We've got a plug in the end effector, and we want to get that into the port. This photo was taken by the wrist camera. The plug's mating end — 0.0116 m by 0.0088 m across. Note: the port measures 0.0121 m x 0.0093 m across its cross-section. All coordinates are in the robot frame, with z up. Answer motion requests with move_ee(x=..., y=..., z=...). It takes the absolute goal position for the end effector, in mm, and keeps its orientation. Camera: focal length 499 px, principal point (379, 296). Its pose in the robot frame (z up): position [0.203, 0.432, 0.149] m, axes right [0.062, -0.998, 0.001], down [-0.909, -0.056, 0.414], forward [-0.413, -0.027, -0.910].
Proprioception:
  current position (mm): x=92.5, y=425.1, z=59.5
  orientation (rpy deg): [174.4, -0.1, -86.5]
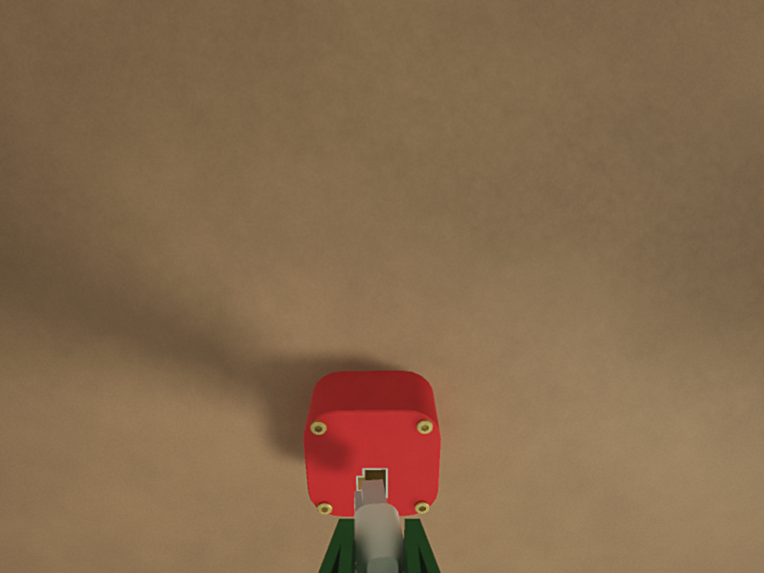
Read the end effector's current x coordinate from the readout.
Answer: 92.5
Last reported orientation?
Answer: [174.4, -0.1, -86.5]
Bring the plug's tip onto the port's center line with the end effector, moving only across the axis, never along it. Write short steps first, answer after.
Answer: Now at x=92.5, y=425.1, z=59.5
Move by x=-7.1, y=-1.3, z=0.0
x: 92.5 - 7.1 = 85.4
y: 425.1 - 1.3 = 423.8
z: 59.5 + 0.0 = 59.5
So: move_ee(x=85.4, y=423.8, z=59.5)
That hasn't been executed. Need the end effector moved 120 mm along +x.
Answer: move_ee(x=212.5, y=425.1, z=59.5)
